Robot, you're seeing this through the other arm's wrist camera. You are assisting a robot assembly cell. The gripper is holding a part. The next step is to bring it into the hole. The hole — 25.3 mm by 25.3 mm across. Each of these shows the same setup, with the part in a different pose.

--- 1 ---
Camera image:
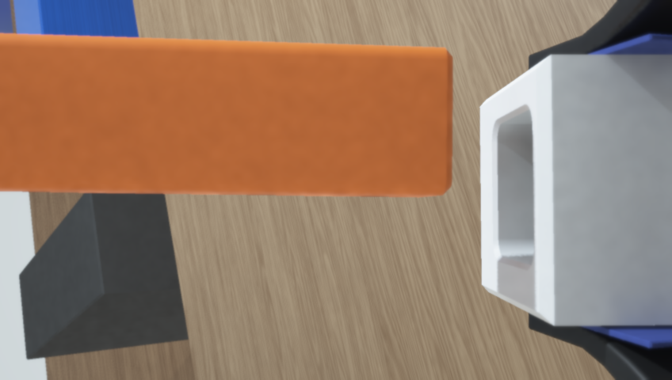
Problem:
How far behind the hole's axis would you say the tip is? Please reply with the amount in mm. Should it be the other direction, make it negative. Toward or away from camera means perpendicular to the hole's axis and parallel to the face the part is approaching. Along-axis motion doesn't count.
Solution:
-2.7

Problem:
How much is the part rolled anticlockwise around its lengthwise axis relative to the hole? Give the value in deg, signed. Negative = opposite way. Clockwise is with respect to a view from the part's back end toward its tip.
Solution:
0.0

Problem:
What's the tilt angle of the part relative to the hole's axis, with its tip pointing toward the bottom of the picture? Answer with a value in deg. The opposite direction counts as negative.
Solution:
1.3
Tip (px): [437, 128]
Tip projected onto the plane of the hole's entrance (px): [515, 128]
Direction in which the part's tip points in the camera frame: [1.00, 0.01, 0.08]
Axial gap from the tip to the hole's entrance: 13.3 mm

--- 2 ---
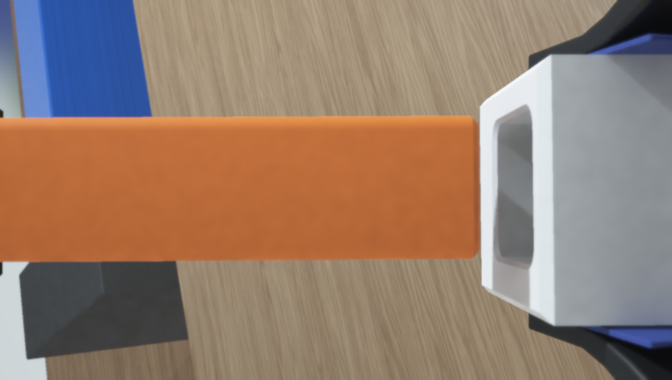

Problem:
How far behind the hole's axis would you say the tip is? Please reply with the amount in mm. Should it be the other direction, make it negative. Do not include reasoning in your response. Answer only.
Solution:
0.0

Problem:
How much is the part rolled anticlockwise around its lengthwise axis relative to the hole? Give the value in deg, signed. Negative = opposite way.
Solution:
0.0

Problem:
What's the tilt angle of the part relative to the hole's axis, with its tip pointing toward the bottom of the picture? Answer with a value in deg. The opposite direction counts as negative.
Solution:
0.0
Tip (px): [466, 189]
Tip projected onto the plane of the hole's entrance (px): [510, 188]
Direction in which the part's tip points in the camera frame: [1.00, -0.01, 0.01]
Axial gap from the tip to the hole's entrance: 7.7 mm

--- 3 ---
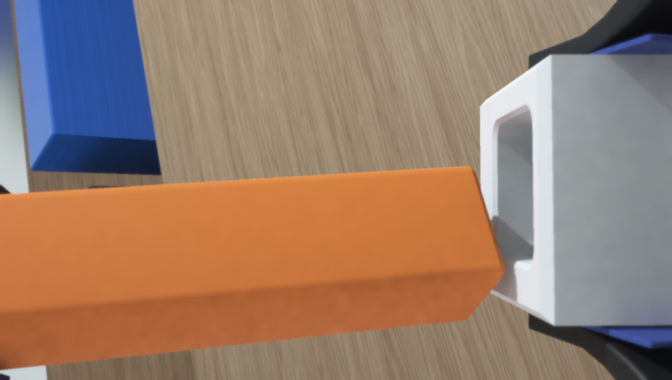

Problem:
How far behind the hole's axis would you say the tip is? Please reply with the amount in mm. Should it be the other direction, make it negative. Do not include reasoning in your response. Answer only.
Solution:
11.3

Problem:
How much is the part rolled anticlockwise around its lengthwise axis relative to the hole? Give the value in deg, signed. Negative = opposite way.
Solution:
28.9

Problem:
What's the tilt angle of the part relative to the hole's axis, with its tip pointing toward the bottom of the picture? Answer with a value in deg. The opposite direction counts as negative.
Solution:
-3.8
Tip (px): [472, 244]
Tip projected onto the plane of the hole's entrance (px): [495, 244]
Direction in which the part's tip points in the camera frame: [0.98, -0.07, 0.19]
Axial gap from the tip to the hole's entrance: 4.5 mm
